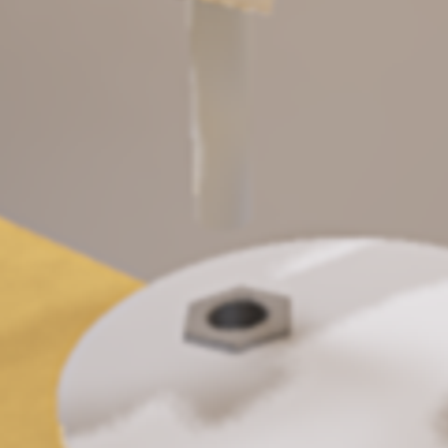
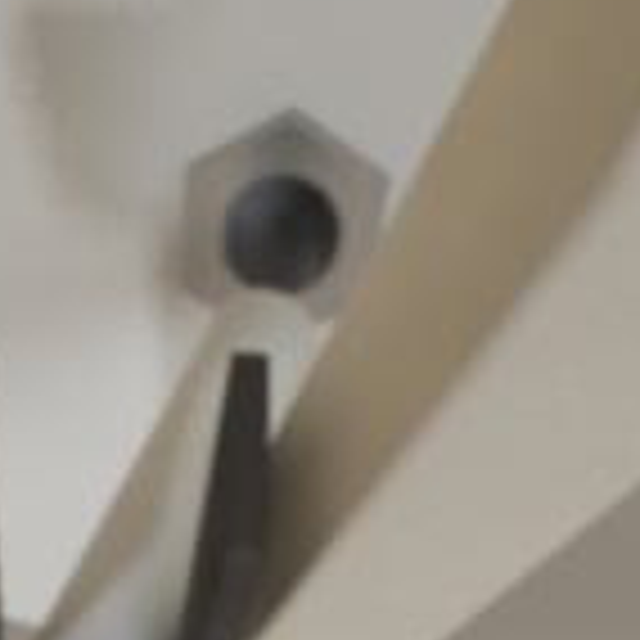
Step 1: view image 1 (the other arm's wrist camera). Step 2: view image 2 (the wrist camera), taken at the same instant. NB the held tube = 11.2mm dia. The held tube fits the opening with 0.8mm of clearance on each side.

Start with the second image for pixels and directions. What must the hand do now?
Tilt the held tube's rear end 11° to the right, pivoting on its tip. Move the held tube 1 mm further from the camera. Then guide it straight in.
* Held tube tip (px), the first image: (224, 214)
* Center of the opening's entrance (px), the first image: (237, 313)
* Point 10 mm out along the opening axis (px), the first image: (233, 270)
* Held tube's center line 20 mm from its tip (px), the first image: (222, 127)
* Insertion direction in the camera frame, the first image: [0.06, 0.94, 0.34]
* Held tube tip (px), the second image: (263, 346)
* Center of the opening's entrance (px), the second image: (279, 240)
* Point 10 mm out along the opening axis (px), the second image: (272, 288)
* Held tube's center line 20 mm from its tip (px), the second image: (206, 457)
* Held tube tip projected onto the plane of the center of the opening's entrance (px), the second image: (280, 233)
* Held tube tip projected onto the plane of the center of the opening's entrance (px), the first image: (234, 314)
